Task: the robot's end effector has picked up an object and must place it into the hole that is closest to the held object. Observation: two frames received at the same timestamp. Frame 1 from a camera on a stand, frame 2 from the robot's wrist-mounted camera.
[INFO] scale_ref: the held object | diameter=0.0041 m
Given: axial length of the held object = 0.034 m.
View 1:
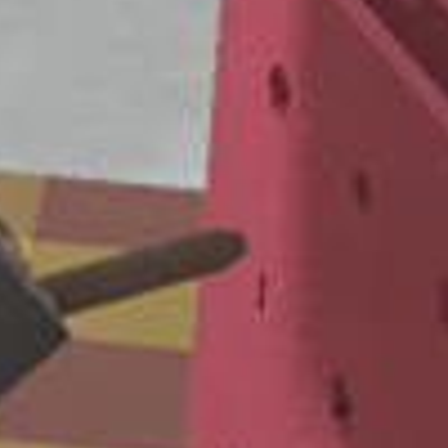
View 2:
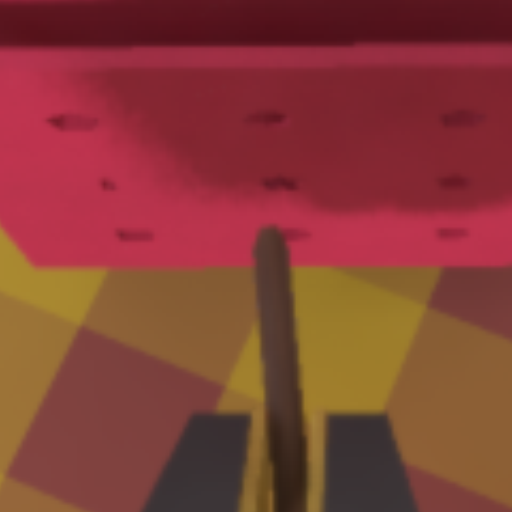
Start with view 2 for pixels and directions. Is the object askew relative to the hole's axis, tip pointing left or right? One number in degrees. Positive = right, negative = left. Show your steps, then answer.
Tip at [268, 227]
30 mm back along its center line: [292, 502]
If it were straight, that would be at [262, 502]
The difference has a component of 30.4 px right
At about 9.54 px/mm, that's 30.4 / 9.54 = 3.2 mm
Its back end leans asin(3.2 / 30) = 6° that way, so its tip points left
=> -6
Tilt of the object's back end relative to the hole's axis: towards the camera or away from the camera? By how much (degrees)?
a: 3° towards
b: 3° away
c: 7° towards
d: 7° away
d
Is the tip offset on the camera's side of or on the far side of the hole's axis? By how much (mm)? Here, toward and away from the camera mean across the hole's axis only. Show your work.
View 2: tip at [268, 227], hole at [267, 120]
View 1: tip at [242, 242], hole at [359, 193]
Let g be the gap along the axis, d the offset away from view 2's camera, and s the offset to the right in view 2
s ≈ 0.5 mm
In view 2 it looks 11.9 mm out along the axis: 0.93 g + 0.36 d = 11.9
In view 1 it looks 3.3 mm across the axis (down is positive): 0.83 d + 0.56 s = 3.3
Solving: g = 11.4 mm, d = 3.6 mm
=> far side, 3.6 mm
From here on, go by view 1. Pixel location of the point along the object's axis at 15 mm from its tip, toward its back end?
[93, 285]
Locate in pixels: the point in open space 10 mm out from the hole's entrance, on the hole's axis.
[258, 204]
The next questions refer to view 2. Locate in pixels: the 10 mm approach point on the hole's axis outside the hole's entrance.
[265, 205]
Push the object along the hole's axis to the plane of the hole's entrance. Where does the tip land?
[271, 132]
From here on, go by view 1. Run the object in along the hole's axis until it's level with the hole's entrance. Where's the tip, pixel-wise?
[357, 230]
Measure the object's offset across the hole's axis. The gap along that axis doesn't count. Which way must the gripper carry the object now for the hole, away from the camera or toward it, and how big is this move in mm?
Toward the camera, 1.7 mm.
